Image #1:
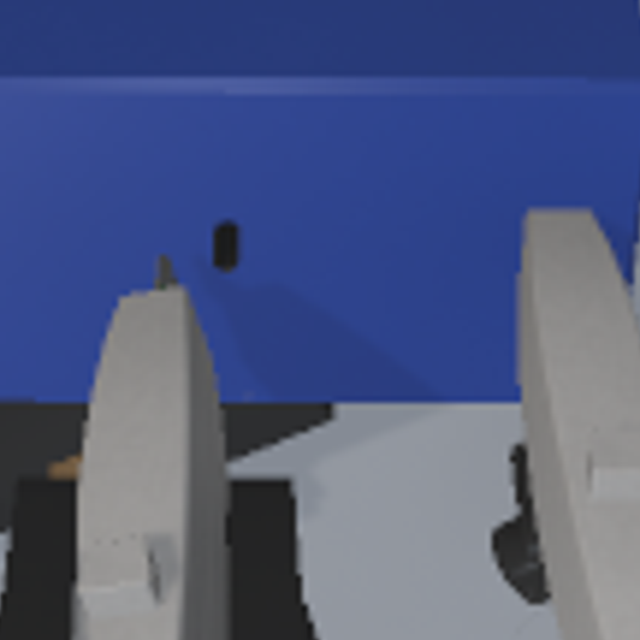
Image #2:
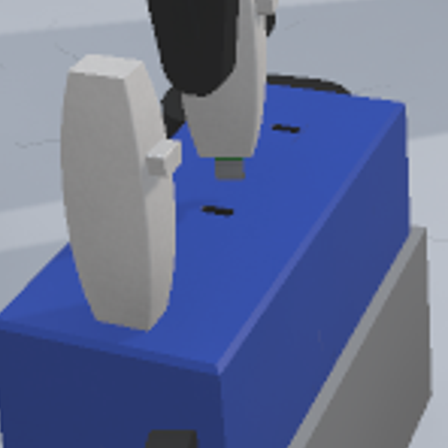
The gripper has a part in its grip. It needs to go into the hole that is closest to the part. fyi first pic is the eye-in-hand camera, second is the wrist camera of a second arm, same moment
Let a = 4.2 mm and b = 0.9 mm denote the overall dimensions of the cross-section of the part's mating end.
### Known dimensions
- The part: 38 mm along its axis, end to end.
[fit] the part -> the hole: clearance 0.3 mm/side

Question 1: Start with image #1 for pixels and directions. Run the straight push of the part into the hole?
Not yet. Twist the part 15° clockwise, as seen from its tail end. Move the part 4.0 mm right. Then slide it straight in.

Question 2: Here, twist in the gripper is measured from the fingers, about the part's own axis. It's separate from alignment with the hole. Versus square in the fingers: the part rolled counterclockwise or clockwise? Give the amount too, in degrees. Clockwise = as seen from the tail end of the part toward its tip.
Counterclockwise, 15°

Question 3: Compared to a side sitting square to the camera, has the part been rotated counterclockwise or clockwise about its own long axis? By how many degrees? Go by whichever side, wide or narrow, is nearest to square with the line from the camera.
Can't tell exactly from this view: somewhere between 4° counterclockwise and 37° counterclockwise. A closer look or another angle would help.

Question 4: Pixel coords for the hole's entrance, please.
x=226, y=246

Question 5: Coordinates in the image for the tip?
x=169, y=274

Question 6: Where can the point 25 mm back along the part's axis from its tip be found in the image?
x=152, y=614

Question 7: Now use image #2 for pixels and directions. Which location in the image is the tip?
x=230, y=178

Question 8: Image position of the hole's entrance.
x=217, y=210

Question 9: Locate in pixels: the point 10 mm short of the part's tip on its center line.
x=226, y=114

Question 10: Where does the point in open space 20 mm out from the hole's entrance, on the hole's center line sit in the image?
x=207, y=80

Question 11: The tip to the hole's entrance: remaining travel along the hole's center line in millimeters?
2.7 mm

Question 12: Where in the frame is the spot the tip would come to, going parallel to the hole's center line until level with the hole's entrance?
x=231, y=195

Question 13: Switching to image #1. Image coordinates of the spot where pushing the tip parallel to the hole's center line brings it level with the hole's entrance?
x=169, y=244
